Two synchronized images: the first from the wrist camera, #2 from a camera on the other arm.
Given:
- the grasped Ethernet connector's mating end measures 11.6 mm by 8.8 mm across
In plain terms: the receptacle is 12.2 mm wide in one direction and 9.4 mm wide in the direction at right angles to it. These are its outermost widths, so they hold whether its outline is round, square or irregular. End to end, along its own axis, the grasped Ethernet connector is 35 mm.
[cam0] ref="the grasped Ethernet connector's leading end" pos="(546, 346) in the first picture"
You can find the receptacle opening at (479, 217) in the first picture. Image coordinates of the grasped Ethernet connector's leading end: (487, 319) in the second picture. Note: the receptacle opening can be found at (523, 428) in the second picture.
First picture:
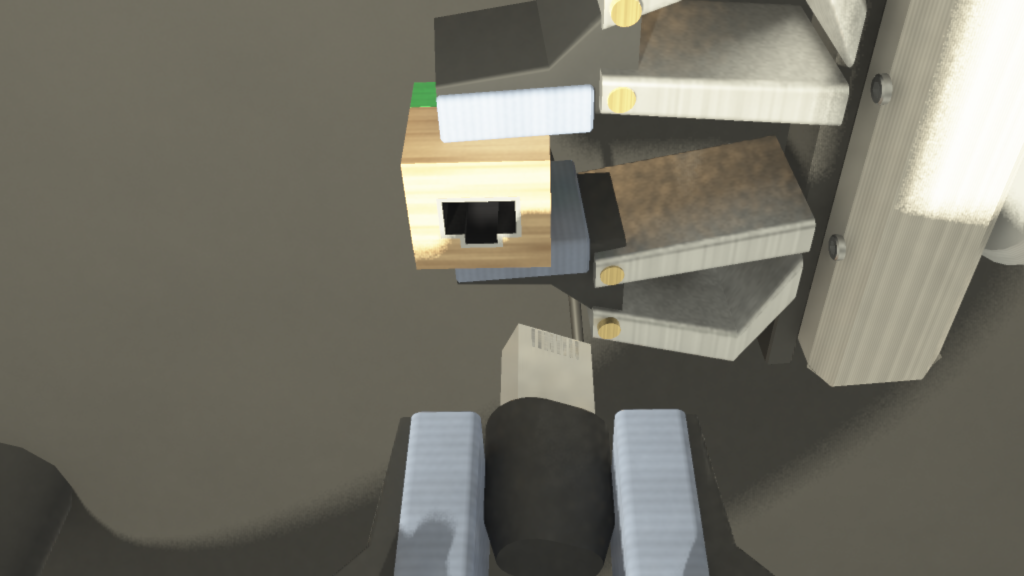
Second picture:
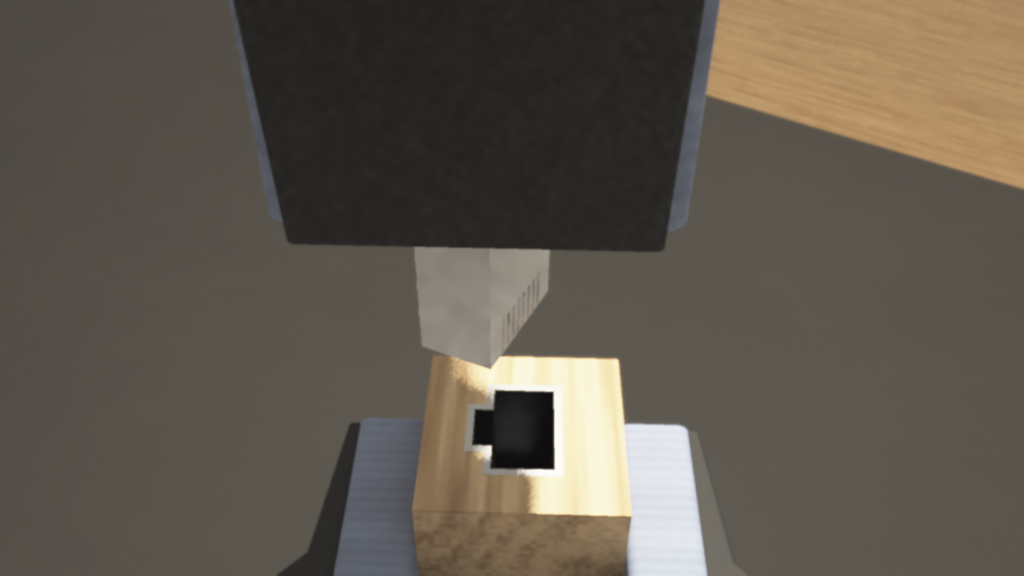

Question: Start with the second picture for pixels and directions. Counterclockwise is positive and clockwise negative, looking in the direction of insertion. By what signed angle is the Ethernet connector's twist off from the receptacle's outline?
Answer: -24°
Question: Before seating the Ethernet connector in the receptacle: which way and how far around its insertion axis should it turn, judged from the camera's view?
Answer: counterclockwise 24°
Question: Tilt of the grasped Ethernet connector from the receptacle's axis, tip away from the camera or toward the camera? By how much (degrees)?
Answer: 0°
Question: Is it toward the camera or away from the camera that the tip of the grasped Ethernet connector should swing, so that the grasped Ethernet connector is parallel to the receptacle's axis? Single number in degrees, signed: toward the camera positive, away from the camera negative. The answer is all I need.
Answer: 0
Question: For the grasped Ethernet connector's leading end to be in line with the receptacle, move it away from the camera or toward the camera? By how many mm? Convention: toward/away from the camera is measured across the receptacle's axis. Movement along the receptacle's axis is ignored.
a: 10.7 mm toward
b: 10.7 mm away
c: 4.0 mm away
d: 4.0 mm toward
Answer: b
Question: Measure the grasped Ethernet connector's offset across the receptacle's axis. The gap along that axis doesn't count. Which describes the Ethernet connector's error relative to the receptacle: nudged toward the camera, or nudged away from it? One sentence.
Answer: It's nudged toward the camera.
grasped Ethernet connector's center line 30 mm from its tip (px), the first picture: (549, 523)
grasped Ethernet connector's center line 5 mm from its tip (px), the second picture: (486, 275)
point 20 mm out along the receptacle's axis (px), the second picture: (526, 294)
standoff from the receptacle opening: 25.9 mm
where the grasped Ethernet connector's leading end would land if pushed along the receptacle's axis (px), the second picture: (489, 503)
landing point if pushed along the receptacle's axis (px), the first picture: (544, 232)
